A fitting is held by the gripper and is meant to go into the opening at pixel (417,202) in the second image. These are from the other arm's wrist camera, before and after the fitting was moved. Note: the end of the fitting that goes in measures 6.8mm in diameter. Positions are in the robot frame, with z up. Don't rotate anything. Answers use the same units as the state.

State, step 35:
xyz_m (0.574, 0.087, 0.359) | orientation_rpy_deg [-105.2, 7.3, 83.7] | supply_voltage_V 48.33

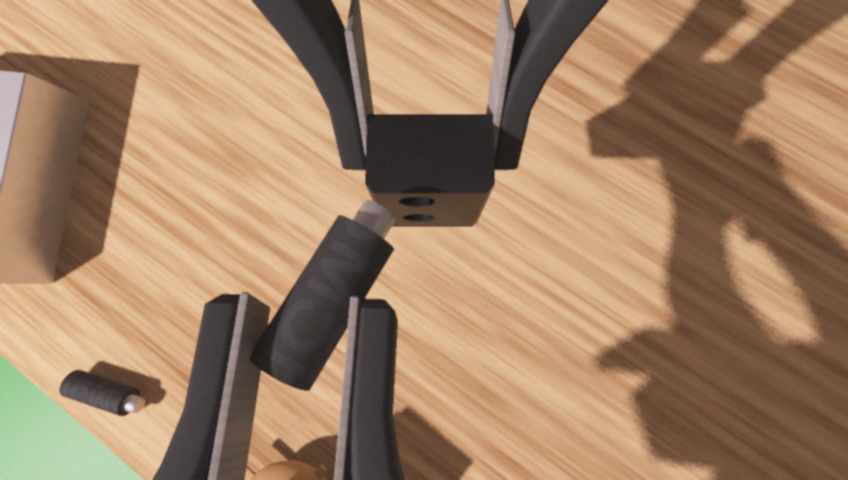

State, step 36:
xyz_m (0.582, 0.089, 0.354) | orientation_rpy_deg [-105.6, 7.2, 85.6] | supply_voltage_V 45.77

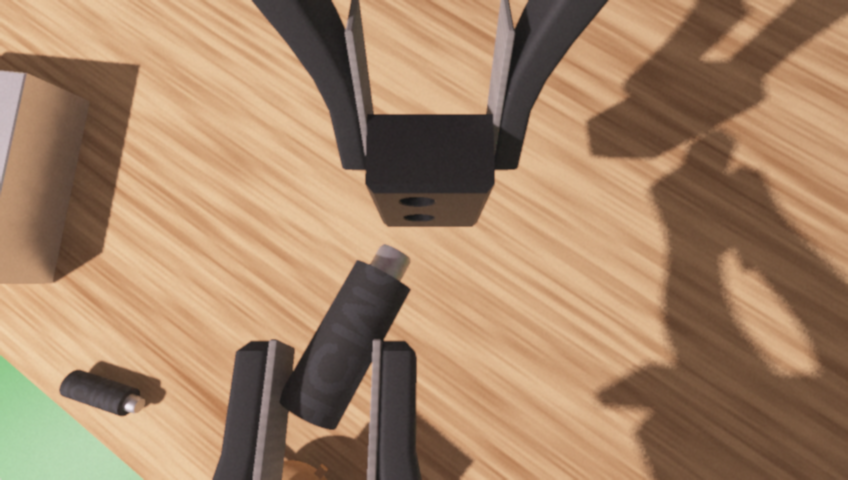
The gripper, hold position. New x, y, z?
(0.582, 0.089, 0.354)
